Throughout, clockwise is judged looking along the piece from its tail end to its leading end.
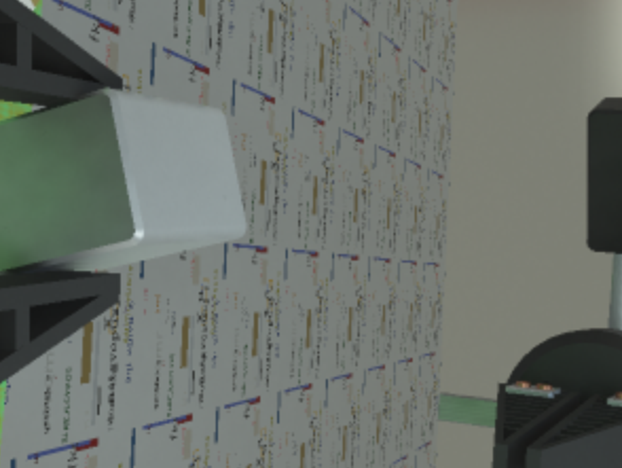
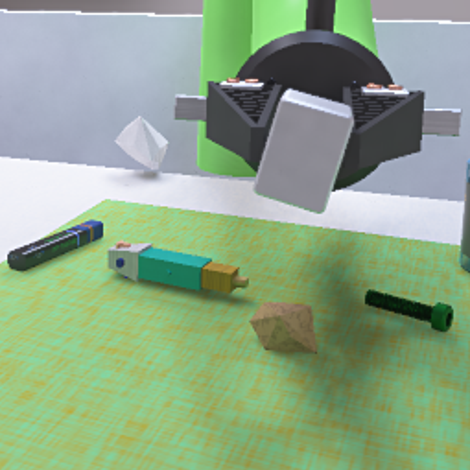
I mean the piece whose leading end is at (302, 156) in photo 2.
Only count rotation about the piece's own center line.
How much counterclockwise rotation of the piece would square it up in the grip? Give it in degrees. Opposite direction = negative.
-14

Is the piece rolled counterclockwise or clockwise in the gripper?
Counterclockwise

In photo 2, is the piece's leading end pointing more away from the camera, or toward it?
Toward
